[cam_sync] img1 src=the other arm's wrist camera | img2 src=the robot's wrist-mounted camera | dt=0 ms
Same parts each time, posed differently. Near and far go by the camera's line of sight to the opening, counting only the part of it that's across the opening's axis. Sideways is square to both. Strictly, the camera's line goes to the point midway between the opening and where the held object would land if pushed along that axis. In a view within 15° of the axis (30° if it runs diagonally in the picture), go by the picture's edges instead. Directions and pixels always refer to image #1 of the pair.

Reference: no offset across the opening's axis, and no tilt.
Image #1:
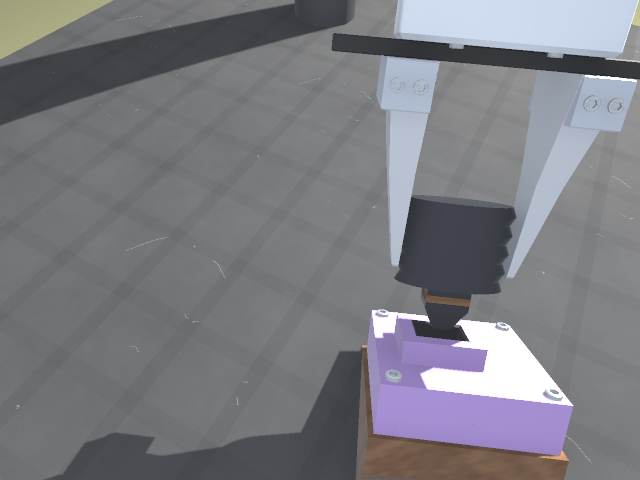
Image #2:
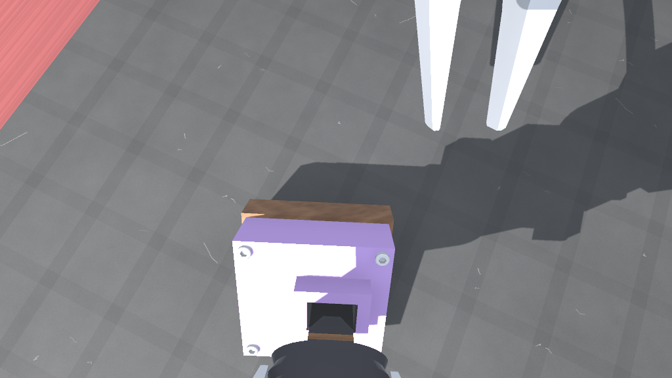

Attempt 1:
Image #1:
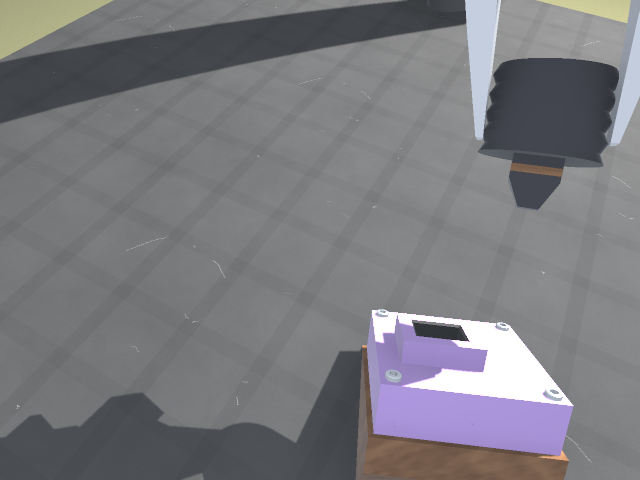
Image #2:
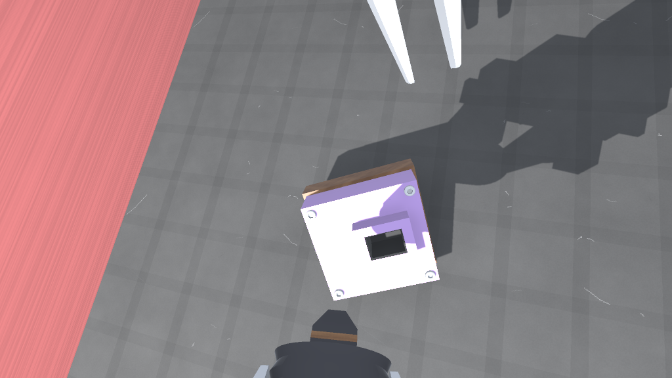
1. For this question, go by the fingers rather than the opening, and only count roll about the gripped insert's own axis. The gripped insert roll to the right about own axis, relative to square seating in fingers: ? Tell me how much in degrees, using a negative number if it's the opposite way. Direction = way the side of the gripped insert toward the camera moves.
0.7
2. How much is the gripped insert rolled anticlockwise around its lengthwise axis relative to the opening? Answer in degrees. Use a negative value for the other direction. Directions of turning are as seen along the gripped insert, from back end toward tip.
-19.4
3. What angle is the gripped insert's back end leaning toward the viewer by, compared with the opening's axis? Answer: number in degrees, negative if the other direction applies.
-13.4
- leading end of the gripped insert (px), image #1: (527, 208)
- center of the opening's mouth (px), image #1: (439, 330)
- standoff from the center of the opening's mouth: 61 mm

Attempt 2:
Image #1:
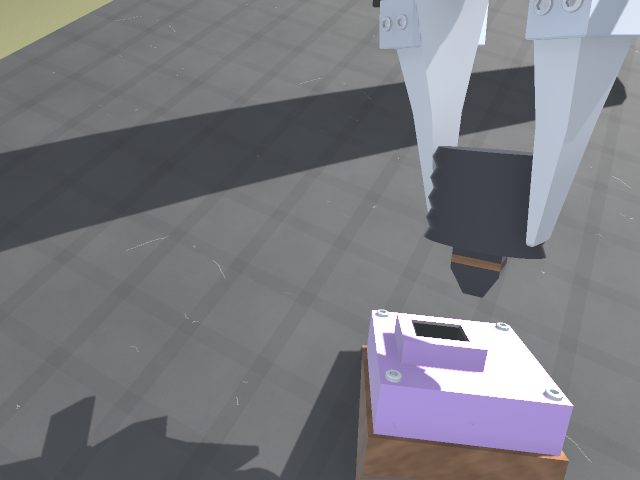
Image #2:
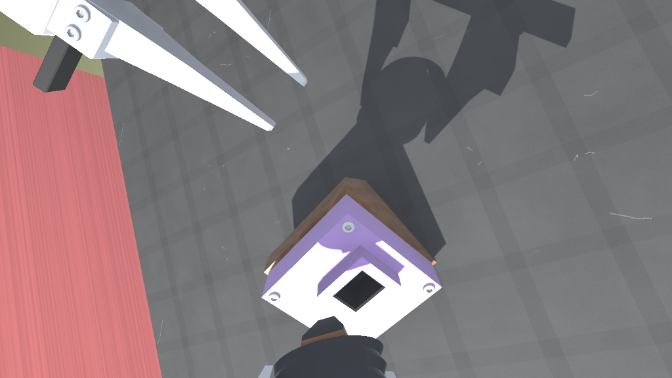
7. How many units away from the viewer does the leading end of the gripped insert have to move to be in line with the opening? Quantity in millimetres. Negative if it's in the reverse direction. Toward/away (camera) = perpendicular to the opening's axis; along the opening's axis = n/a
12
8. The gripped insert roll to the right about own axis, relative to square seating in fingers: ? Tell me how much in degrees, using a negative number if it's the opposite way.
22.1
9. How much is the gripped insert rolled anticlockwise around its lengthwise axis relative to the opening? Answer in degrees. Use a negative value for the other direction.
-28.9
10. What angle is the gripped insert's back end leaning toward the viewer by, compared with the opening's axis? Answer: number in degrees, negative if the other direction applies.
2.4
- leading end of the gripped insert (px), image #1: (474, 293)
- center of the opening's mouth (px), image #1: (439, 330)
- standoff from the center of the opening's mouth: 25 mm

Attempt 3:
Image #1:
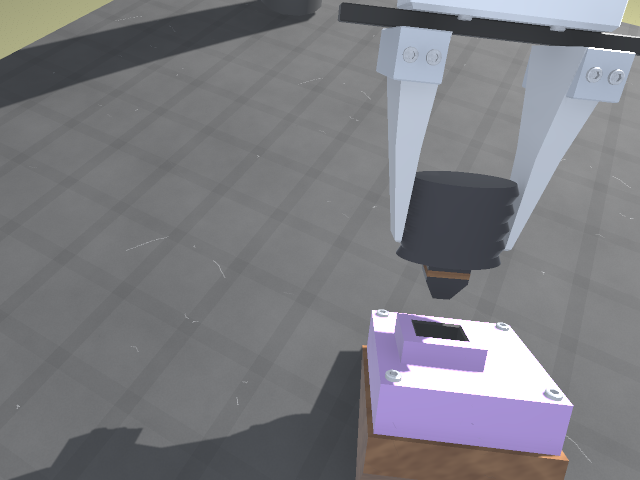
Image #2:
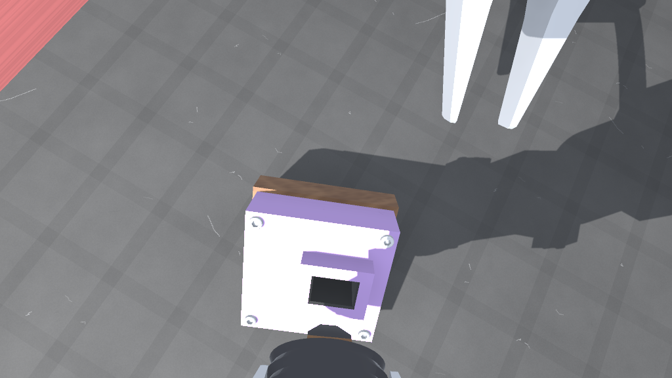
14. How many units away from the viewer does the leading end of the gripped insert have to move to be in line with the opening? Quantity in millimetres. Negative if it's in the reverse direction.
-11
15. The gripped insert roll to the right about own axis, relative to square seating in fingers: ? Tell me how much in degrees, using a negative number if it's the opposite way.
-4.3
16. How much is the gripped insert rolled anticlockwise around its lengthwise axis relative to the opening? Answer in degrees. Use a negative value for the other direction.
1.6
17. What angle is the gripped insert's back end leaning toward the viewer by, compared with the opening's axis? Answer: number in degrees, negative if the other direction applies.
11.0
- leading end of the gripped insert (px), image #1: (439, 296)
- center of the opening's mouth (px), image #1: (439, 330)
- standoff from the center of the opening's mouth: 12 mm

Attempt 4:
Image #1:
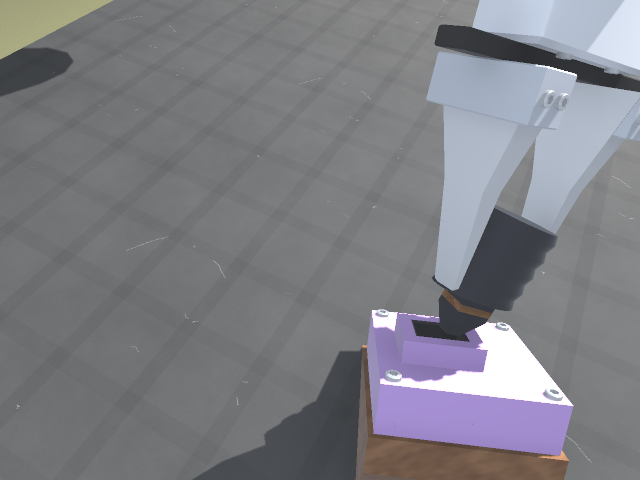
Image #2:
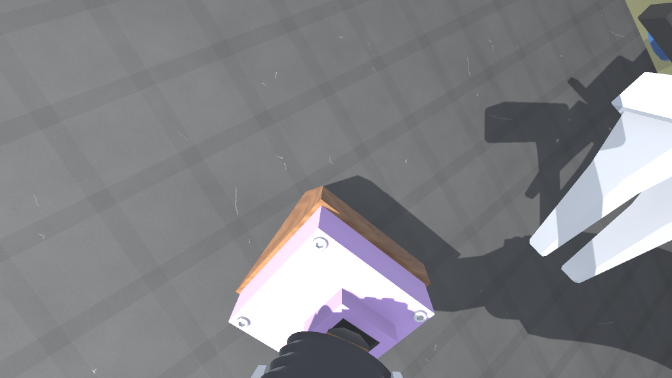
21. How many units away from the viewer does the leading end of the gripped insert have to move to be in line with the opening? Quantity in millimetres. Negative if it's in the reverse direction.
3
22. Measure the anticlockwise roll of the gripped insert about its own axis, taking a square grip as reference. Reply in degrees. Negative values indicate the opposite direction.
-13.9
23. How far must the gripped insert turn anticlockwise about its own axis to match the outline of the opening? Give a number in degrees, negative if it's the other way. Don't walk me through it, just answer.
-25.9
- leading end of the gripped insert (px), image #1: (449, 331)
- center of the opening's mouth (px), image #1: (439, 330)
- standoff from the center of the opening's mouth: 2 mm
